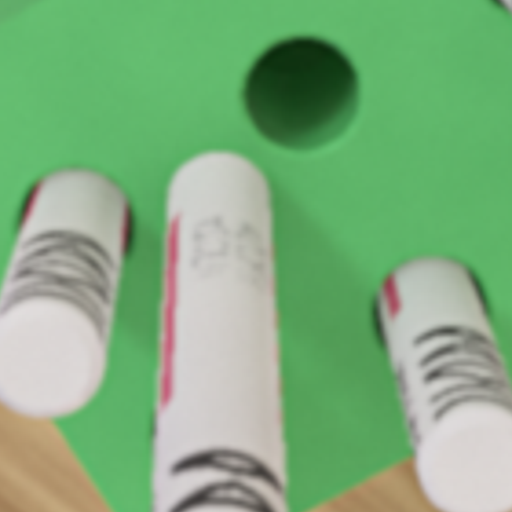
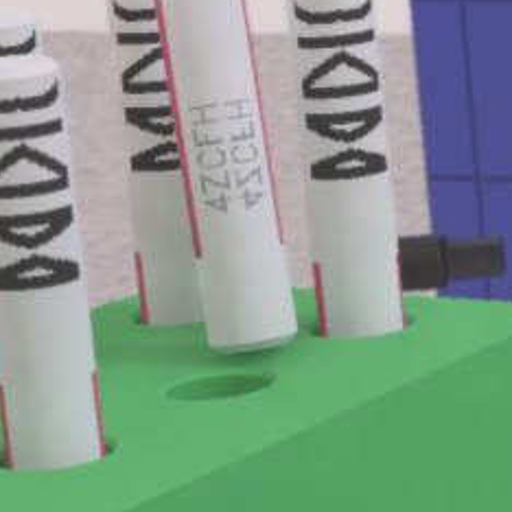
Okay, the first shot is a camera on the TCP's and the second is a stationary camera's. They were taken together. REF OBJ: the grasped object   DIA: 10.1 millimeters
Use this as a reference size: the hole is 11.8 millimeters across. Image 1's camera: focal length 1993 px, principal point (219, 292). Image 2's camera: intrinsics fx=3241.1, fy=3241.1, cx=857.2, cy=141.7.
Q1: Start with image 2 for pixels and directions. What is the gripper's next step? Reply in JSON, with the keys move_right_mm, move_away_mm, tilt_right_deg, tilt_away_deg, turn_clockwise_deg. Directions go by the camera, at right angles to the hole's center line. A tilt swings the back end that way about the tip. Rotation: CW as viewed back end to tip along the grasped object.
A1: {"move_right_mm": -4.5, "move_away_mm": -12.4, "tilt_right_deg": 3, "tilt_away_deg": -8, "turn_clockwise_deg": 0}
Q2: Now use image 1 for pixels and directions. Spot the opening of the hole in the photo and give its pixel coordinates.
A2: (302, 95)
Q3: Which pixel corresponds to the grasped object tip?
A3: (219, 195)
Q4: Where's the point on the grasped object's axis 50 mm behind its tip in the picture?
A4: (219, 453)
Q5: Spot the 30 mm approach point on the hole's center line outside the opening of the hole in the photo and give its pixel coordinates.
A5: (316, 171)
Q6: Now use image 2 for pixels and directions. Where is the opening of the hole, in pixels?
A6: (218, 384)
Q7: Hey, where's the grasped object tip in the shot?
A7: (255, 346)
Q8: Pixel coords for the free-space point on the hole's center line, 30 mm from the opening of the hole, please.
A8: (189, 119)
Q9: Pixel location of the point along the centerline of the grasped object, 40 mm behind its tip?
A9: (199, 2)
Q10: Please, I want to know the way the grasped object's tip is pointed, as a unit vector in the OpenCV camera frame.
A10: [0.15, 0.99, 0.06]
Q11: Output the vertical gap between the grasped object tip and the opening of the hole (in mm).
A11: 0.8 mm
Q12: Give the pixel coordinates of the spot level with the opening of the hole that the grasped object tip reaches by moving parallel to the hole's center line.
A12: (255, 353)
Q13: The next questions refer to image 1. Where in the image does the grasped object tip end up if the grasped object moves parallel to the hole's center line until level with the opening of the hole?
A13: (219, 193)
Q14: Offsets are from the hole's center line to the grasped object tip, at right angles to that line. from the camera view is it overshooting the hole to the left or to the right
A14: to the left
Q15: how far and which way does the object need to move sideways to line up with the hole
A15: 8.4 mm right
